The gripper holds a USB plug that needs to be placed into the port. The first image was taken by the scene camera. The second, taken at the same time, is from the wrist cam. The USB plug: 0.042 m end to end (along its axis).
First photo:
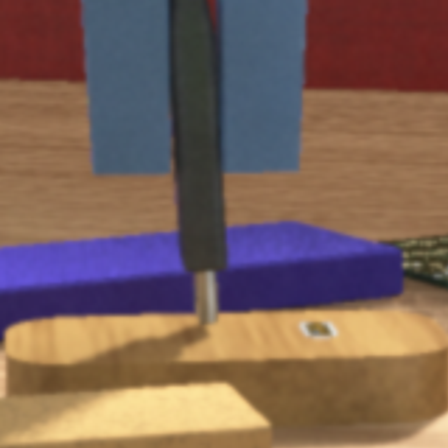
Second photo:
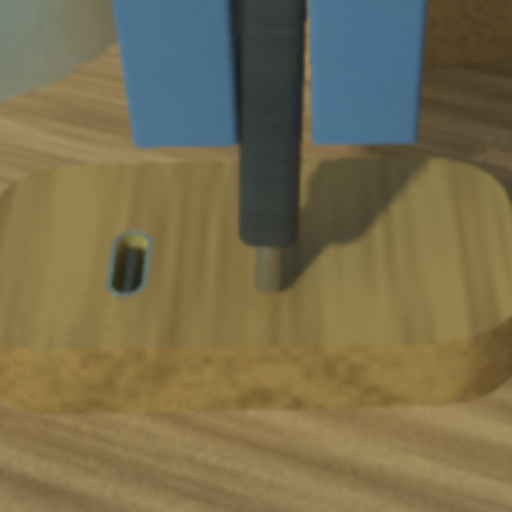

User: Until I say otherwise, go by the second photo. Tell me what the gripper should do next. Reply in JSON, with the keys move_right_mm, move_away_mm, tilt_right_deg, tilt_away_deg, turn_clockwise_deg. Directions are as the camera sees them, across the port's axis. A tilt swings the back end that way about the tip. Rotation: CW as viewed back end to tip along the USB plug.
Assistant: {"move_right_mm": -13.5, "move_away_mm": 3.7, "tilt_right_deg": -3, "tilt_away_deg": 0, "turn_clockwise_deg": -1}
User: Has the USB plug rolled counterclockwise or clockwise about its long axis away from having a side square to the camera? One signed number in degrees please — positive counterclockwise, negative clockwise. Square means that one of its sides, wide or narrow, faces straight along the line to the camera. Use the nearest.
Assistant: -0.5
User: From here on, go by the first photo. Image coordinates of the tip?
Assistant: (207, 318)
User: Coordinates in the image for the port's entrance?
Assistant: (318, 329)
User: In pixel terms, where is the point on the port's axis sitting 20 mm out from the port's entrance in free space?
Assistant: (318, 171)
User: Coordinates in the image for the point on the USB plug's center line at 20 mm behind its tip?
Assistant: (197, 160)
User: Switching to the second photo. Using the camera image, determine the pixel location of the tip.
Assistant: (267, 266)
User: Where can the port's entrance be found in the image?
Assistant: (129, 263)
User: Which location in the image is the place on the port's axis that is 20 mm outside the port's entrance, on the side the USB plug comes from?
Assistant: (112, 96)
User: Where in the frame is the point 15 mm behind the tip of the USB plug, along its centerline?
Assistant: (270, 140)
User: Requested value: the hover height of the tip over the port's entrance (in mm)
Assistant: 1.3 mm
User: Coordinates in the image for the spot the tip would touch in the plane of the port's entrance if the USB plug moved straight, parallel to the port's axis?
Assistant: (268, 276)
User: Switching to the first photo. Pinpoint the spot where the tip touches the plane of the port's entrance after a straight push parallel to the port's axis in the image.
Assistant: (207, 328)
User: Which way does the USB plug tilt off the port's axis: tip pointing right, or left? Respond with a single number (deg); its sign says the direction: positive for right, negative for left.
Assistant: +2.9
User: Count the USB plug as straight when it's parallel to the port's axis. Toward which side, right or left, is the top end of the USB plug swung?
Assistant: left
